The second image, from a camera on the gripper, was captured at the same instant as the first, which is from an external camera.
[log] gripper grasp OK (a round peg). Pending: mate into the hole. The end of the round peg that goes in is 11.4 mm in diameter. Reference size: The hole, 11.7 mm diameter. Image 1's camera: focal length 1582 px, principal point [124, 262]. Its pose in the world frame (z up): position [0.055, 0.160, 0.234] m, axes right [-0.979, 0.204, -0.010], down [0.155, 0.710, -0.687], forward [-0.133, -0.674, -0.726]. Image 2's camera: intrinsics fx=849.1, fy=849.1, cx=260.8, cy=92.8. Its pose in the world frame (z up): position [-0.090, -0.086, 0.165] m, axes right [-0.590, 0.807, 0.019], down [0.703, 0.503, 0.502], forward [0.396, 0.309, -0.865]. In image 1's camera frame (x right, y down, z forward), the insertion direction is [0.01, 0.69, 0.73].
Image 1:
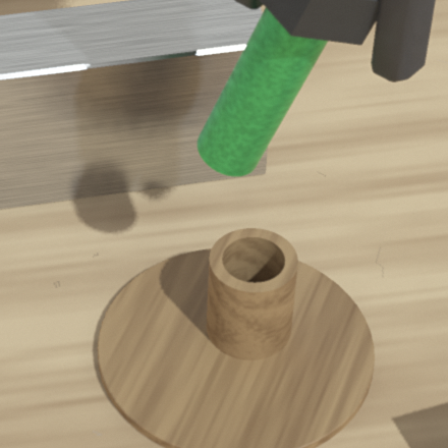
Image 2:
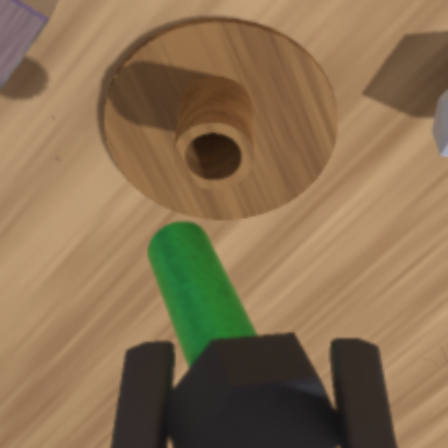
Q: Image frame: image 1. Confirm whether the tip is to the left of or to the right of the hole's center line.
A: Left

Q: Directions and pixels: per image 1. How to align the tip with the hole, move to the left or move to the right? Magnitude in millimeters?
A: Right, 6 mm

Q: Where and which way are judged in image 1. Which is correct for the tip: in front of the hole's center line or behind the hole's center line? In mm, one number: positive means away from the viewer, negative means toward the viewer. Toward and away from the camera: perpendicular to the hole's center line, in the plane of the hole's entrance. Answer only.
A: 2

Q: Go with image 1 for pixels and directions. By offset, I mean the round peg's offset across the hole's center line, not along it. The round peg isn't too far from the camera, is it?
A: Yes, it is.

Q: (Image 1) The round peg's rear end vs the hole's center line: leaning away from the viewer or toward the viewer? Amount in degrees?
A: Toward, 5°

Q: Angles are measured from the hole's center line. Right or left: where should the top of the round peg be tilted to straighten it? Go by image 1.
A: left

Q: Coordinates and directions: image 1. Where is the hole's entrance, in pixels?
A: [253, 259]

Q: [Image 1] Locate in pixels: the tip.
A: [224, 156]

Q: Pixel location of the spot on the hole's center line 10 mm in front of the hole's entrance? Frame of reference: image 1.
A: [256, 221]

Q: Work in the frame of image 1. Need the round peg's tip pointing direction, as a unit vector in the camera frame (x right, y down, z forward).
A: [-0.29, 0.58, 0.76]

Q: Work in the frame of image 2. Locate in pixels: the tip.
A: [176, 244]

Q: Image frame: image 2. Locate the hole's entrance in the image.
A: [213, 156]

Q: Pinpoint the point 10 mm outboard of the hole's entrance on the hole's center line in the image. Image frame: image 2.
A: [211, 186]

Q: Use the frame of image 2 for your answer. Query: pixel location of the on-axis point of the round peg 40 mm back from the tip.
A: [241, 394]

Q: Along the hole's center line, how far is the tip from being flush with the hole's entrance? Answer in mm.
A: 24 mm

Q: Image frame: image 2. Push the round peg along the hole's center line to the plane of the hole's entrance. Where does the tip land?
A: [184, 167]

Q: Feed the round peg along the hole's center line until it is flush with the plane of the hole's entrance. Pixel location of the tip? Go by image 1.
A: [220, 251]

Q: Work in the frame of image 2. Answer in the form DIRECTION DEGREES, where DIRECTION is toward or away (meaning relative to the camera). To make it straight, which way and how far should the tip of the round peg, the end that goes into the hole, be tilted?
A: toward 9

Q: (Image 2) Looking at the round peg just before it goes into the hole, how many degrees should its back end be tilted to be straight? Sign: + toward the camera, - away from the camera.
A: -9°

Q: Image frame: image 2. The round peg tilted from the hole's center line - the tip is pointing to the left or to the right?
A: Left

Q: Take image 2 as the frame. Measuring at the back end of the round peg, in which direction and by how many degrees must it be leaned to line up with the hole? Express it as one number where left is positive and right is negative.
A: +16°
